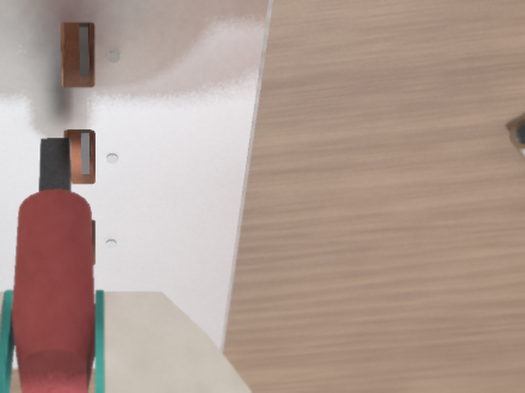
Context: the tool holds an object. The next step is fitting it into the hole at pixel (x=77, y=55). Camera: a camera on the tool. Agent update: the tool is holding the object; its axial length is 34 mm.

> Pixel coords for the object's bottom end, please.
x=56, y=165
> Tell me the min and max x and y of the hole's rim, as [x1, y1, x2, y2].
[59, 22, 95, 87]
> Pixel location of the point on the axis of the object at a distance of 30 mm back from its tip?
x=54, y=353
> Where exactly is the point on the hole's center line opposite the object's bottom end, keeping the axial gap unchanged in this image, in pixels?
x=76, y=89
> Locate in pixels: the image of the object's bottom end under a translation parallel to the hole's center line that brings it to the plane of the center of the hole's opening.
x=58, y=129
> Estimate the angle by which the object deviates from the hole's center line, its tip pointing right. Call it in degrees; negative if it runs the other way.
-2.2
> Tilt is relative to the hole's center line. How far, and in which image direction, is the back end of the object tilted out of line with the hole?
2.2° to the right
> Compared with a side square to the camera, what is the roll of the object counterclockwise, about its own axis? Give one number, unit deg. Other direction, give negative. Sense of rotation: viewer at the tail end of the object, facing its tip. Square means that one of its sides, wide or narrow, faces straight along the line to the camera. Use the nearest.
2.1
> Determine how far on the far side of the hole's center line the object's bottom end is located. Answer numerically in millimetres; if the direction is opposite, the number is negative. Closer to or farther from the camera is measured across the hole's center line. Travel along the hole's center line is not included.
15
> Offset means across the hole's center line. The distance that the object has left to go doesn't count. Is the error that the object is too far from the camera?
Yes
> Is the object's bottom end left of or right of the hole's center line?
left
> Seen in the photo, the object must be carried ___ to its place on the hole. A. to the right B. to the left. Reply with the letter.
A
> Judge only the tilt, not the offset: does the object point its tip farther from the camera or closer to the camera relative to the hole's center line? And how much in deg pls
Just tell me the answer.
closer, 0.3°
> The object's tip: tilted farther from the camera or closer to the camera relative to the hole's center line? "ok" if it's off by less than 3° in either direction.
ok
